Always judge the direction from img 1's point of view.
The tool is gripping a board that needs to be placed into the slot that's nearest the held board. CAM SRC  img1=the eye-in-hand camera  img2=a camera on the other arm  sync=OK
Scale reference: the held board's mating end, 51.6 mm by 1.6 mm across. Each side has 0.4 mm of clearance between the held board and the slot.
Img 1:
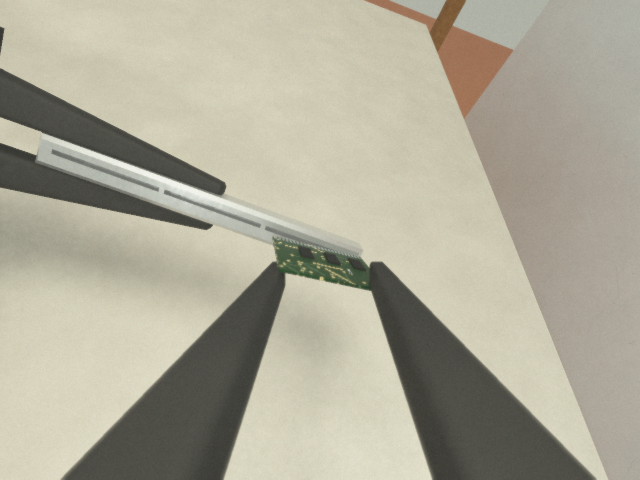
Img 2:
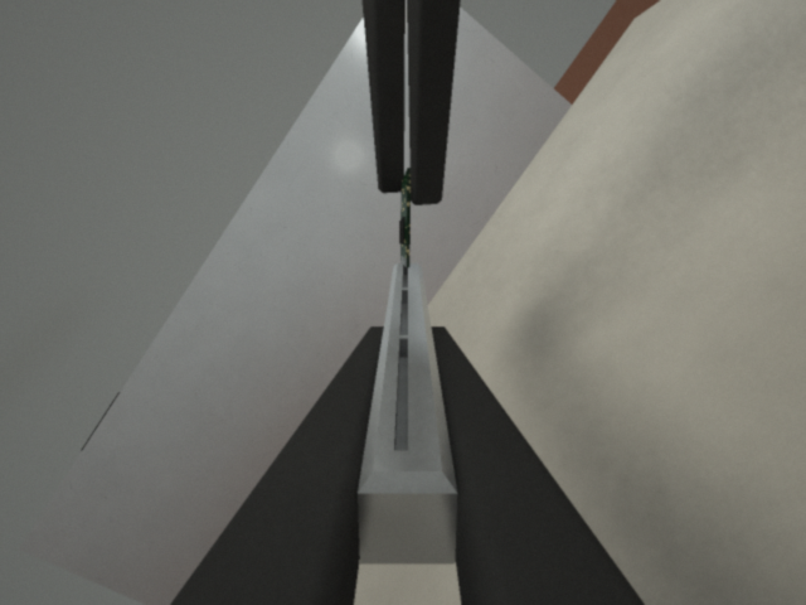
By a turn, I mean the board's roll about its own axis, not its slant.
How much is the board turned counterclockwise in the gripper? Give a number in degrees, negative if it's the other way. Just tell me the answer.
-19
